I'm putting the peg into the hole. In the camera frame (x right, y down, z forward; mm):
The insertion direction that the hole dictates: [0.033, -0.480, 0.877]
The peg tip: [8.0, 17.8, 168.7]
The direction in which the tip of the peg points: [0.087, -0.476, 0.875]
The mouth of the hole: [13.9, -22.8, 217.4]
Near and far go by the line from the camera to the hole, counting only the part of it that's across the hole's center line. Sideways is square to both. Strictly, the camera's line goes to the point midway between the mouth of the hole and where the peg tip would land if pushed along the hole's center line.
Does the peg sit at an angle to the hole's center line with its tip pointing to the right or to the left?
right
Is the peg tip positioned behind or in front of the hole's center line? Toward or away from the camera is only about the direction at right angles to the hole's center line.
behind
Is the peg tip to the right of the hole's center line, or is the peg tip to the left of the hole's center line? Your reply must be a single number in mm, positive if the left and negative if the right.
+4.6
